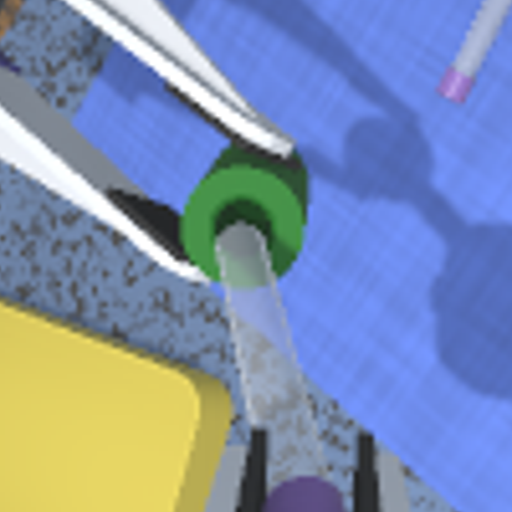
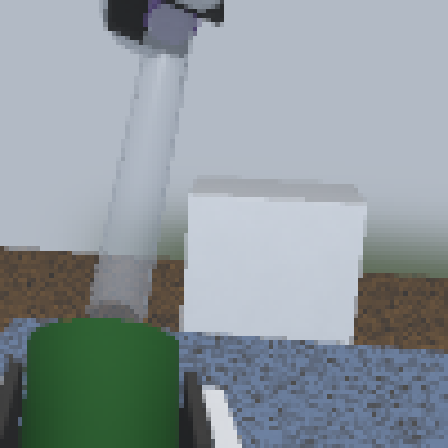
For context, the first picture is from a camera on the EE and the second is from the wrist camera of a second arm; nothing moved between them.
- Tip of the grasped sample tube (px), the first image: (239, 243)
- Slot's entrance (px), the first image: (242, 229)
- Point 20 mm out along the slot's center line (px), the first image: (234, 250)
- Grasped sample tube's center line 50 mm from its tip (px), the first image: (272, 381)
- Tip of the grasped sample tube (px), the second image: (115, 318)
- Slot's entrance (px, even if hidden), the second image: (103, 345)
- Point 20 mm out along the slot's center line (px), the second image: (108, 235)
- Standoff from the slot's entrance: 5 mm
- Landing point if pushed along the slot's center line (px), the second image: (113, 347)
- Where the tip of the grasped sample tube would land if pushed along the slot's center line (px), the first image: (242, 238)
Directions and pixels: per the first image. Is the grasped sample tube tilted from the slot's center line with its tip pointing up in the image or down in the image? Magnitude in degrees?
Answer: Up, 14 deg
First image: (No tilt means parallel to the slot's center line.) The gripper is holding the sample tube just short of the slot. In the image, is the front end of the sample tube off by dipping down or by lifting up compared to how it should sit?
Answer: up
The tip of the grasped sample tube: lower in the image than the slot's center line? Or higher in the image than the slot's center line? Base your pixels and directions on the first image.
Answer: Lower
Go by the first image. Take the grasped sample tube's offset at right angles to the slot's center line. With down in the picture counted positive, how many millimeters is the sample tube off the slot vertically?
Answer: 2 mm
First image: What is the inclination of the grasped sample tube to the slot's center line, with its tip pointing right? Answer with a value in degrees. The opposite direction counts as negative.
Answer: -10
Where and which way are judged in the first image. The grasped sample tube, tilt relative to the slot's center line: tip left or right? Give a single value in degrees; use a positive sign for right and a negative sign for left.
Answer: -10
